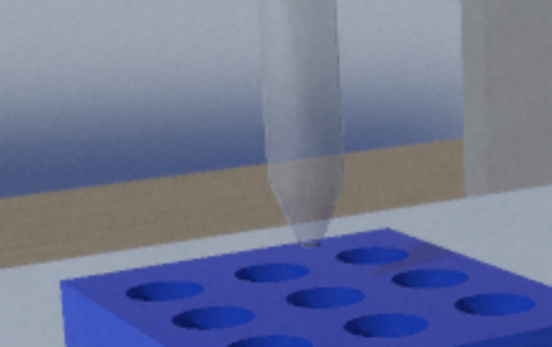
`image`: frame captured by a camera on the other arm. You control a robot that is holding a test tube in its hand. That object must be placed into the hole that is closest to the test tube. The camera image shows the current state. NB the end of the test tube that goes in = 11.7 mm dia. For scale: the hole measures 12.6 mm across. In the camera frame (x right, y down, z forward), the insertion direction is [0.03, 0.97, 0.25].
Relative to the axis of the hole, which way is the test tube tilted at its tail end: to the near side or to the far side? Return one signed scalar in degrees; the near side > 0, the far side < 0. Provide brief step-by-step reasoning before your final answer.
If it were straight, the test tube would be seen about 76° from end-on
It's seen about 76° from end-on
Its tail end leans 76 - 76 = 0°
So: 0
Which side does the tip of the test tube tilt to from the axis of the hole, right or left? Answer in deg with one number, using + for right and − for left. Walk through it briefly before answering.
Tip at (311, 245)
30 mm back along its center line: (299, 50)
If it were straight, that would be at (302, 49)
The difference has a component of 2.9 px left
At about 6.74 px/mm, that's 2.9 / 6.74 = 0.4 mm
Its tail end leans asin(0.4 / 30) = 1° that way, so its tip points right
So: 1
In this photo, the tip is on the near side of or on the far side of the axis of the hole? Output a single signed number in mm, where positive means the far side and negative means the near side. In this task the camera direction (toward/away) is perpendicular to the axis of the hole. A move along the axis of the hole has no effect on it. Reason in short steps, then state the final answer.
Tip at (311, 245), hole at (325, 297)
Gap along the axis ≈ 8.5 mm
Pushed straight in, it lands at (313, 299)
Its miss has a component of 1.8 px to the near side
Scale that way ≈ 1.71 px/mm
Offset = 1.8 / 1.71 = 1.1 mm
So: -1.1
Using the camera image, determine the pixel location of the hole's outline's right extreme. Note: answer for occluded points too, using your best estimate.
(365, 295)
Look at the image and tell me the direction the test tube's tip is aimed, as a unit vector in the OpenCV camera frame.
[0.04, 0.96, 0.26]
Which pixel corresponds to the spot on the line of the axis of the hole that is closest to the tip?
(323, 243)
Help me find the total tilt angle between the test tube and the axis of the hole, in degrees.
1 degree
